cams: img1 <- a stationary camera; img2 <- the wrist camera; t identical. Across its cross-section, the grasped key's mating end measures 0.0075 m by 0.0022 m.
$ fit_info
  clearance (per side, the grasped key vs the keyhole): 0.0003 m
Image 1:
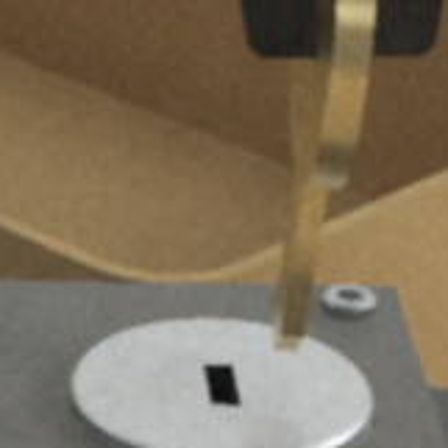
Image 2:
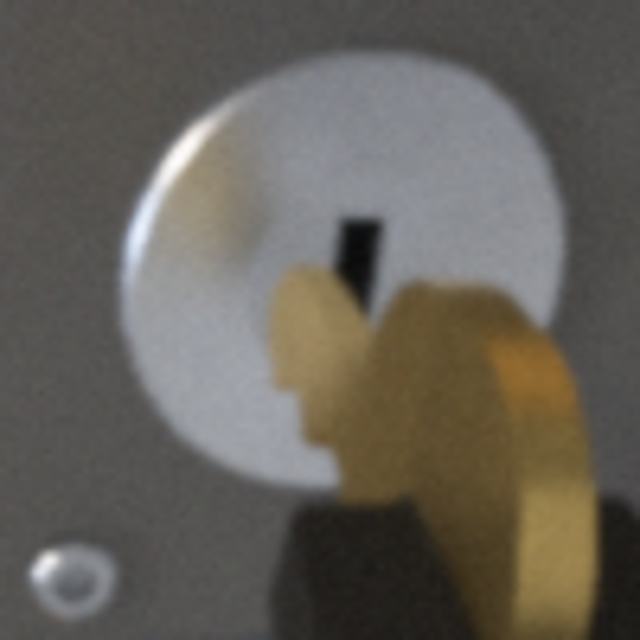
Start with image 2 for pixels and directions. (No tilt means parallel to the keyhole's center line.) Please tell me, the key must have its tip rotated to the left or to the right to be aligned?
To the left.
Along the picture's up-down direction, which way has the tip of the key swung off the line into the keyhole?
Downward
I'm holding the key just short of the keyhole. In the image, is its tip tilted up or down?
Down
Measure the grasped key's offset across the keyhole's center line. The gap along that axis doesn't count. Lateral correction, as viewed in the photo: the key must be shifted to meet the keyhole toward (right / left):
Right
